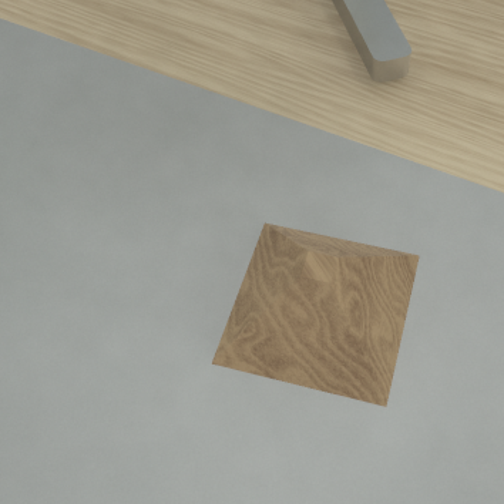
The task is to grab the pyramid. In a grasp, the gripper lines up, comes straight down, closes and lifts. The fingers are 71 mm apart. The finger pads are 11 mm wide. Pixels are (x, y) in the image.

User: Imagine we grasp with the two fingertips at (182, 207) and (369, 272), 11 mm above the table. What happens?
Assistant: A finger hits the pyramid on the way in.
